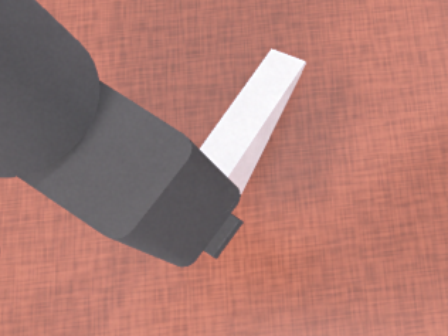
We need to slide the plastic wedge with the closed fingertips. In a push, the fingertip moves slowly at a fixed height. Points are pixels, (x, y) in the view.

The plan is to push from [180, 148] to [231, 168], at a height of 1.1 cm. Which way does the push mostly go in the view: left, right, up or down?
right

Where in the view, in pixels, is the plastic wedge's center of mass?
[242, 135]

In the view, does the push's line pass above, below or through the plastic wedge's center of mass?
Below it

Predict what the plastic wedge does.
It slides, and turns counterclockwise by about 25° (seen from above).
